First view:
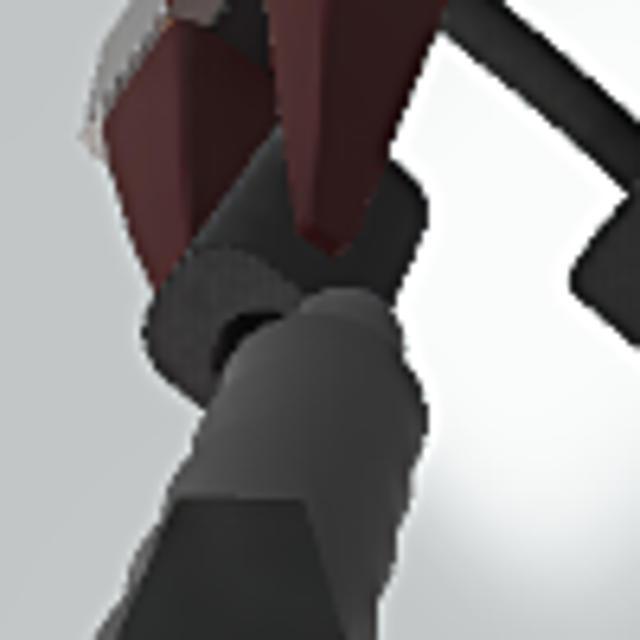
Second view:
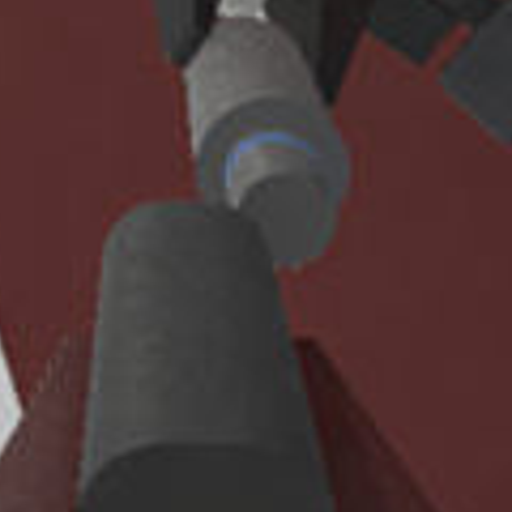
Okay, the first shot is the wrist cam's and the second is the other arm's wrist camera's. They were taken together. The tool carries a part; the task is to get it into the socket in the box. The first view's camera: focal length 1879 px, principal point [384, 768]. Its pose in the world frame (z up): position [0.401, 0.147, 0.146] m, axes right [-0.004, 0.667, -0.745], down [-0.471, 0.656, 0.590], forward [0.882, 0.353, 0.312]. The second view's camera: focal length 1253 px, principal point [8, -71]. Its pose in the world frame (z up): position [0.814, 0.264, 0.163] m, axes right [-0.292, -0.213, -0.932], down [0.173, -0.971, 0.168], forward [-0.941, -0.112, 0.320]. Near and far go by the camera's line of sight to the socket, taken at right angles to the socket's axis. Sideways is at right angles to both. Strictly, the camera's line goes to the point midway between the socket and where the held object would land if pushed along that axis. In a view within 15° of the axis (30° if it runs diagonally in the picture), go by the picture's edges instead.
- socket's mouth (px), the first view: [267, 364]
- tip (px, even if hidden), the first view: [348, 342]
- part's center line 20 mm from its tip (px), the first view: [324, 409]
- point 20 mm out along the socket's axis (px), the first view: [234, 425]
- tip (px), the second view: [285, 219]
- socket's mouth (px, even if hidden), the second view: [187, 283]
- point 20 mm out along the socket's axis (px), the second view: [184, 233]
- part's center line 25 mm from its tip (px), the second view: [270, 163]
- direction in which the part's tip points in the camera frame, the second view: [-0.11, 0.15, -0.98]
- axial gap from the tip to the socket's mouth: 11 mm
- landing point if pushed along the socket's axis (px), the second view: [293, 247]
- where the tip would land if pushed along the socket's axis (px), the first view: [363, 310]
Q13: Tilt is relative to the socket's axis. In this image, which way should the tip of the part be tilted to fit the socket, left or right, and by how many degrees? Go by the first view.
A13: Right, 2 degrees
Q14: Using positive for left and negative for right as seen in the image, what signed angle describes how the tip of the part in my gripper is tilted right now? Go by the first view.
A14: 2°
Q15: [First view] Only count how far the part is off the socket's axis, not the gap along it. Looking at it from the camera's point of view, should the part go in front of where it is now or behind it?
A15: behind
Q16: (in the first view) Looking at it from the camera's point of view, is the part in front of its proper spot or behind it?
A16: front
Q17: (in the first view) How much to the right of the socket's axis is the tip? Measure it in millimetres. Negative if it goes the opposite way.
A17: 8
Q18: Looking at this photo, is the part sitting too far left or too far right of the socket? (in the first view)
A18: It's sitting too far right.
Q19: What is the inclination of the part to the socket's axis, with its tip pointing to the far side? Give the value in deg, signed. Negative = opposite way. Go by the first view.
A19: 0
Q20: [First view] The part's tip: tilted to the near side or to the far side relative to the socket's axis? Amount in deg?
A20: 0°
